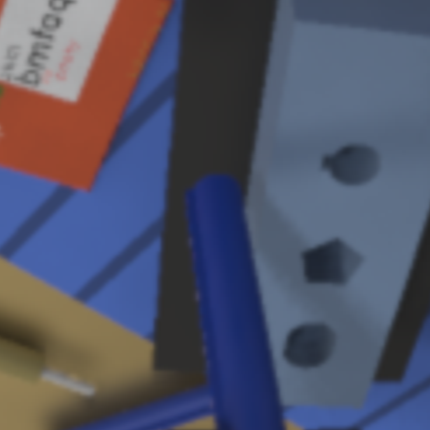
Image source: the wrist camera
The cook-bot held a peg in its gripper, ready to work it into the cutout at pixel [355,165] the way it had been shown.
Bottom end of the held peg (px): (217, 192)
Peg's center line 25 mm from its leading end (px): (233, 289)
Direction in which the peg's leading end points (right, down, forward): [-0.10, -0.77, 0.63]
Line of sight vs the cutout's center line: 38.3°
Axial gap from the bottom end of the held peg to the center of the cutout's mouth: 8.8 mm
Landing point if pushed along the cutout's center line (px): (216, 163)

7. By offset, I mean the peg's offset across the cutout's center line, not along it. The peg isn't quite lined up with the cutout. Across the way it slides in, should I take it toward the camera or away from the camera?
away

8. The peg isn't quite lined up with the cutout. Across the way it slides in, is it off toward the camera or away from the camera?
toward

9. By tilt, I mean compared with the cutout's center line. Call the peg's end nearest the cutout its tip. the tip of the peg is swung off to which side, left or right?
left

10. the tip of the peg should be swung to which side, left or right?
right

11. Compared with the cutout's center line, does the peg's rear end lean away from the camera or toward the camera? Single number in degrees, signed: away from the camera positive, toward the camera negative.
1.0
